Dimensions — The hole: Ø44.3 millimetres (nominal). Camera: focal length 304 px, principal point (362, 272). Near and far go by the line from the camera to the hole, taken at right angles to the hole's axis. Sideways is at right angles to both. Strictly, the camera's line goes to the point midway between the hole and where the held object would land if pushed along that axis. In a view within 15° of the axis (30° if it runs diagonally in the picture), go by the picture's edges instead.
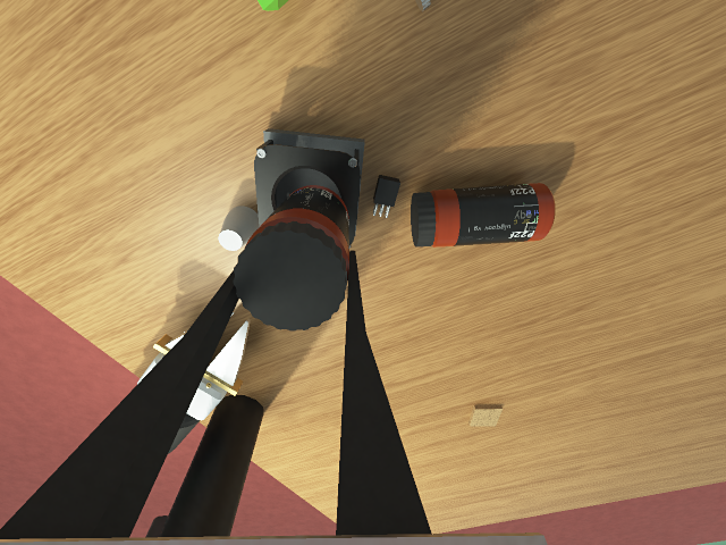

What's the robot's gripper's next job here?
Swing the held part's rear end 9° away from the viewer, pivoting on its leading end. Shift the held part 7.9 mm to the left and 4.4 mm toward the viewer. Then slide it straight in.
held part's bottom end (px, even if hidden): (315, 218)
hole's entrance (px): (308, 202)
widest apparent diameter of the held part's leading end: 61 px
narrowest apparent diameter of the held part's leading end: 58 px
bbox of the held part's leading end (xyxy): [285, 188, 345, 247]
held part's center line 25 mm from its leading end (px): (311, 229)
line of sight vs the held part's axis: 16°
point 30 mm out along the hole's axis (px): (300, 221)
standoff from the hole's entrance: 9.7 mm
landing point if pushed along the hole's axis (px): (317, 213)
